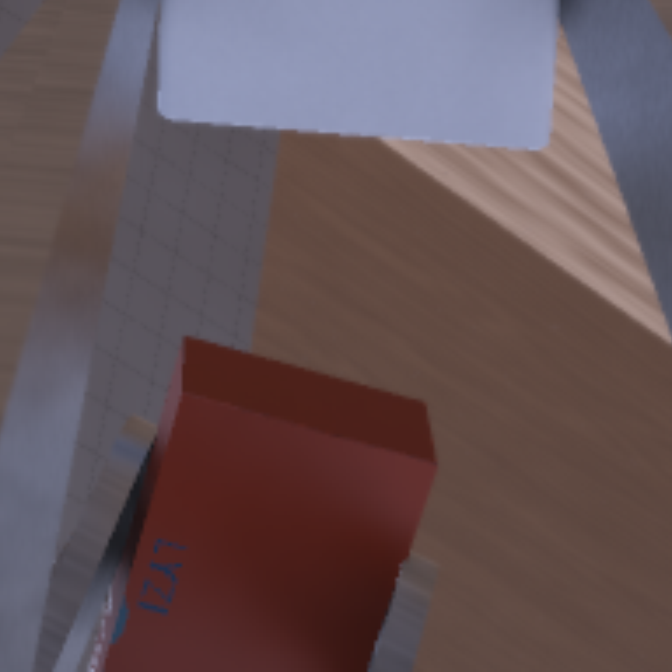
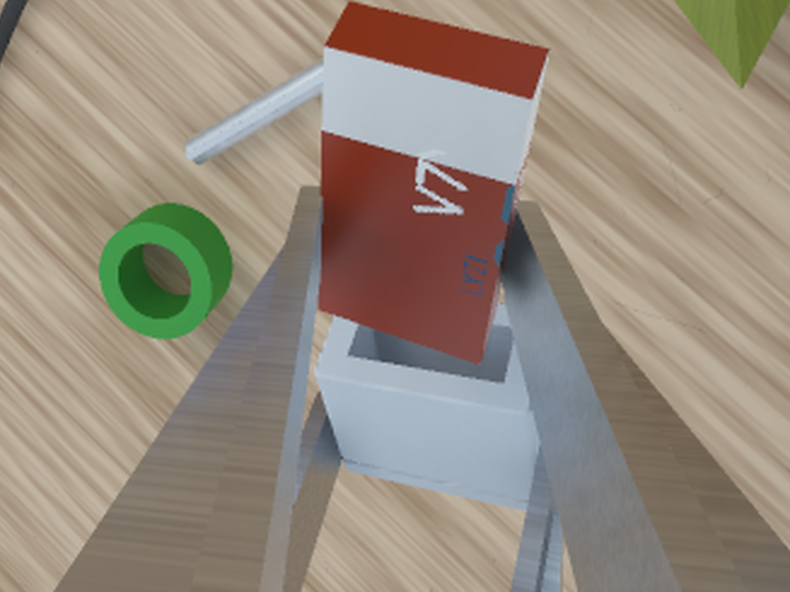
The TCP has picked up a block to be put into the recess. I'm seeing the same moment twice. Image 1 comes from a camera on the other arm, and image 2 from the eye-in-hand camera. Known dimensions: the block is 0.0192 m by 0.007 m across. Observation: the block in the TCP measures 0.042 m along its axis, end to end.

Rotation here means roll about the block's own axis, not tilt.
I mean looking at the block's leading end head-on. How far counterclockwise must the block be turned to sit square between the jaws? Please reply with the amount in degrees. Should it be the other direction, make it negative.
-16
